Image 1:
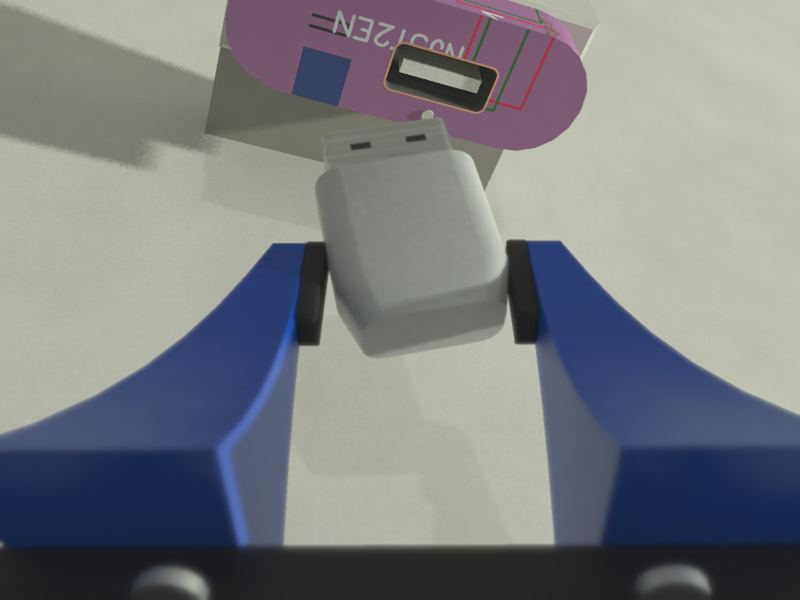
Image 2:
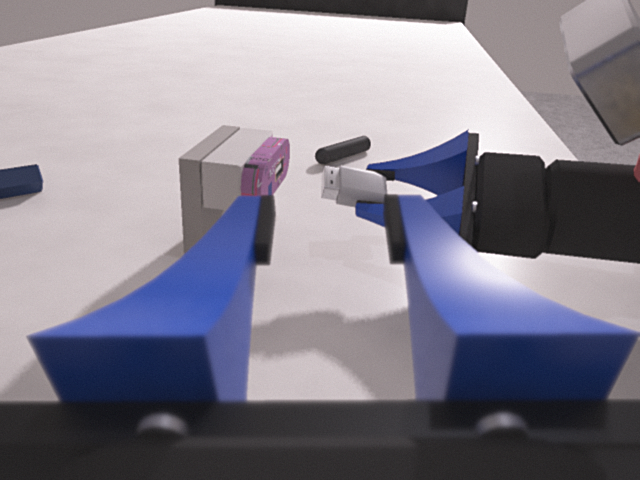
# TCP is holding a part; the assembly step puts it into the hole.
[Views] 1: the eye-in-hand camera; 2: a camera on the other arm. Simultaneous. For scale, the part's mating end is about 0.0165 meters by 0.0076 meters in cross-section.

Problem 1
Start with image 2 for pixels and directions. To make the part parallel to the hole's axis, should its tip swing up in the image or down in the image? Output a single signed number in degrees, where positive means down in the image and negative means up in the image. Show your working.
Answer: Tip at (322, 181)
30 mm back along its center line: (383, 193)
If it were straight, that would be at (385, 188)
The difference has a component of 4.6 px down in the image
At about 2.11 px/mm, that's 4.6 / 2.11 = 2.2 mm
Its back end leans asin(2.2 / 30) = 4° that way, so its tip points up in the image
=> +4

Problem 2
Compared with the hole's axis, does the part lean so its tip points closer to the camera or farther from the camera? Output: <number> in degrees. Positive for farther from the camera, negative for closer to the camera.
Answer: -16

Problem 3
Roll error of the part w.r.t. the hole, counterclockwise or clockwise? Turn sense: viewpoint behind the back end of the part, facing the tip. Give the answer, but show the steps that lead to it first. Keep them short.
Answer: Across its tip, its midline runs from (321, 187) to (324, 175)
Matched to the hole, that would run from (321, 189) to (324, 174)
So it's rolled about 19° counterclockwise
=> counterclockwise

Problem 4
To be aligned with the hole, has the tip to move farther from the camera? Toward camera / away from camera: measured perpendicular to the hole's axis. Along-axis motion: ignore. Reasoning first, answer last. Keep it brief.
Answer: Image 2: tip at (322, 181), hole at (279, 169)
Image 1: tip at (383, 144), hole at (441, 78)
Let g be the gap along the axis, d the offset away from image 2's camera, and s the offset downward in image 2
s ≈ 3.6 mm
In image 2 it looks 21.2 mm out along the axis: 0.98 g + 0.22 d = 21.2
In image 1 it looks -9.1 mm across the axis (right is positive): 0.67 d - 0.74 s = -9.1
Solving: g = 23.8 mm, d = -9.6 mm
=> yes
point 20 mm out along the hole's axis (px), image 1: (451, 146)
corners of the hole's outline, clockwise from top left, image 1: (398, 41), (499, 70), (481, 113), (383, 86)
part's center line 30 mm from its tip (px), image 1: (433, 326)
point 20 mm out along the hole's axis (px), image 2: (318, 173)
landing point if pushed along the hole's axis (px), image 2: (274, 176)
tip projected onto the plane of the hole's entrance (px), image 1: (379, 62)

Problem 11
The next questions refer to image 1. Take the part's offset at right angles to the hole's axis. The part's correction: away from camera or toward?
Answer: Away from the camera.

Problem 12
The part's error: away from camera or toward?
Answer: Toward the camera.

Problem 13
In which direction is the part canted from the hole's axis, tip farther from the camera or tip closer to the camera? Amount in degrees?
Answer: closer, 14°

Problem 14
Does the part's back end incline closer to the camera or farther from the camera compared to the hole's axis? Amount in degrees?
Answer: farther, 14°
